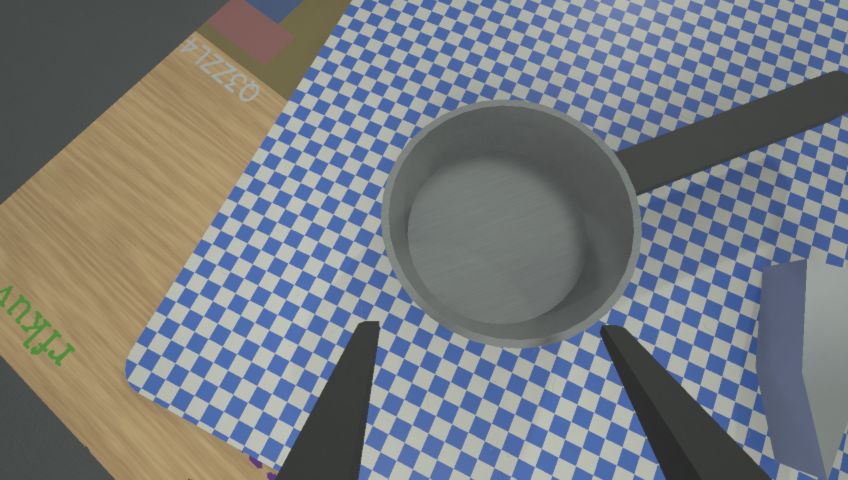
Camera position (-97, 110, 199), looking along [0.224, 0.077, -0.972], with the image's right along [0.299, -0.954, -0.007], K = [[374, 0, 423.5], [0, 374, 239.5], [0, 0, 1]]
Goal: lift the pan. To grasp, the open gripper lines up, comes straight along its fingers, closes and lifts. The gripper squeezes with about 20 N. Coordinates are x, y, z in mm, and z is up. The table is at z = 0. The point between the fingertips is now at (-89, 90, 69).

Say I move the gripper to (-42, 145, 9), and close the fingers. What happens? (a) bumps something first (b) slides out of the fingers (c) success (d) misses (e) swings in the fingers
e
